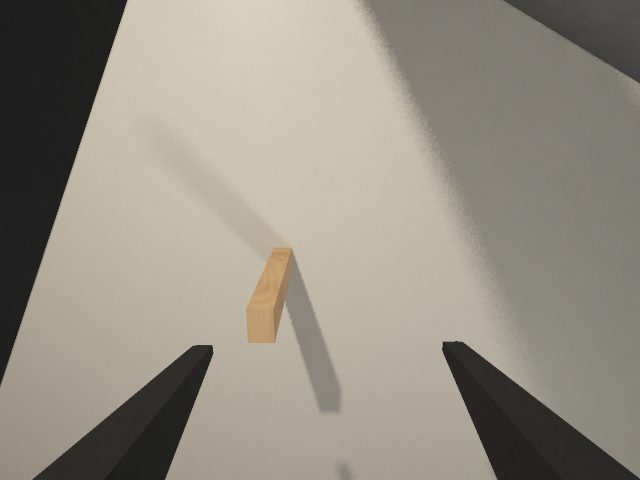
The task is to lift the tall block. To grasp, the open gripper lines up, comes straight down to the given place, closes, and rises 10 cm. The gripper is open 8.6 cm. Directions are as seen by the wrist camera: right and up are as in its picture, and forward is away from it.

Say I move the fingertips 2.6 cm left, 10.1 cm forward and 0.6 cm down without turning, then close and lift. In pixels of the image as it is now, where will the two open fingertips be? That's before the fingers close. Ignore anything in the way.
[216, 313] and [350, 311]

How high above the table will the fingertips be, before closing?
7.4 cm

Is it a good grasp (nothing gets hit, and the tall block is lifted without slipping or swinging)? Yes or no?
Yes

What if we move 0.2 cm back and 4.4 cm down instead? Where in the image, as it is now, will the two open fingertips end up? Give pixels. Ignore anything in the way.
[211, 469] and [443, 467]

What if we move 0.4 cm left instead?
[203, 349] and [432, 345]
